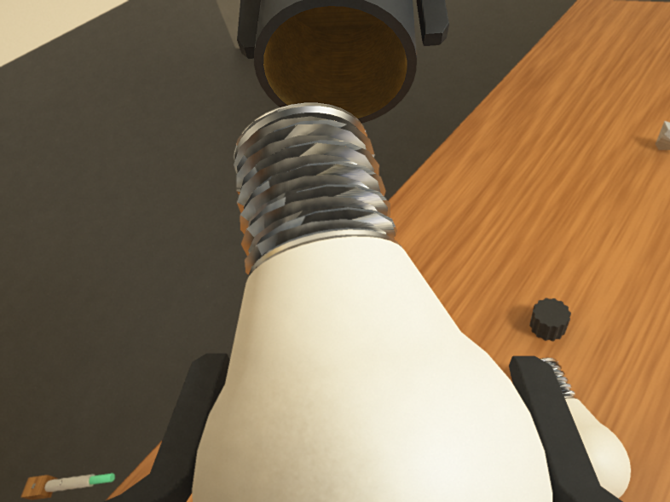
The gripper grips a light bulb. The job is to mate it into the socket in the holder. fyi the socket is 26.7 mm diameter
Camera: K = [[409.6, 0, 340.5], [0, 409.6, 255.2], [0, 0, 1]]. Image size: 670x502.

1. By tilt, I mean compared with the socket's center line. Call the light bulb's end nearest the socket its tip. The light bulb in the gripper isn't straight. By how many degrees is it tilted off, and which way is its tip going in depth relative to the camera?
4.3°, tip away from the camera
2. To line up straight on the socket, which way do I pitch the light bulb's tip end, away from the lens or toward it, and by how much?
Toward the lens, 4.3°
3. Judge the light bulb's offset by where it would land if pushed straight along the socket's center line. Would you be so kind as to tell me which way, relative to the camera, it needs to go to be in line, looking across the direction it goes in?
Toward the camera
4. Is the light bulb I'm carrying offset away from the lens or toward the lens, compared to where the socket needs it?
It's offset away from the lens.
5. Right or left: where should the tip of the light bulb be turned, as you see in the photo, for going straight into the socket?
right
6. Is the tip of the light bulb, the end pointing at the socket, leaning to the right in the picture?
No
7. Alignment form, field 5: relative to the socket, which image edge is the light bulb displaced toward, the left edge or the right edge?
Left edge
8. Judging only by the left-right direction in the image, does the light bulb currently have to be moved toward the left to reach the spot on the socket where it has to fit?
No
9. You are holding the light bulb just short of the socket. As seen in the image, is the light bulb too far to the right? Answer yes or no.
No
